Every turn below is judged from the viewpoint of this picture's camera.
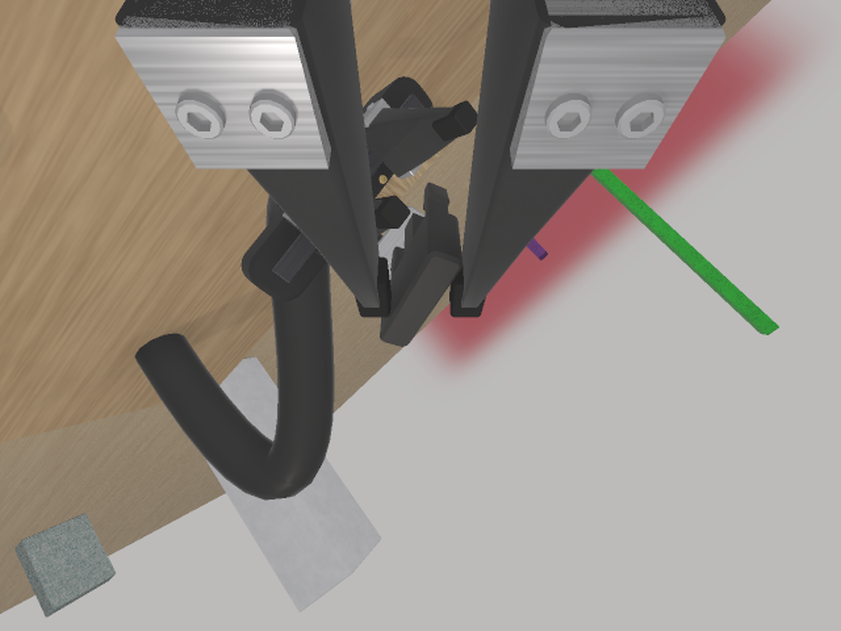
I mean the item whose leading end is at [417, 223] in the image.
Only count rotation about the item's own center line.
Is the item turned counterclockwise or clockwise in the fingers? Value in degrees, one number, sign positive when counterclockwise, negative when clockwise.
-24
